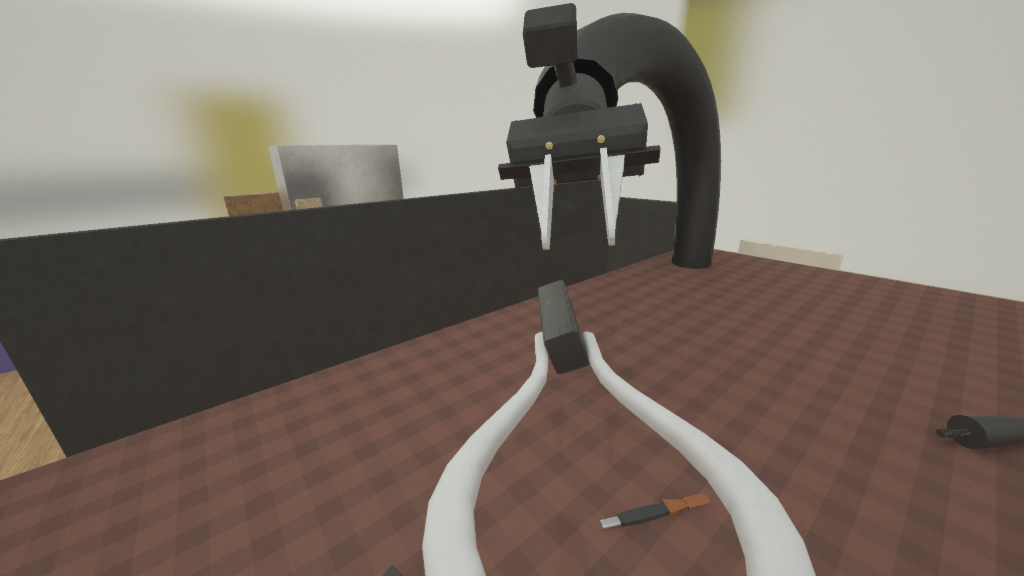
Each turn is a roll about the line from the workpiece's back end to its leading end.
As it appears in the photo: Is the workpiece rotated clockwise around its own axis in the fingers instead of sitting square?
No

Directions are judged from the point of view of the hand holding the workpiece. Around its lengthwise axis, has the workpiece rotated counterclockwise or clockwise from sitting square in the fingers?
Counterclockwise
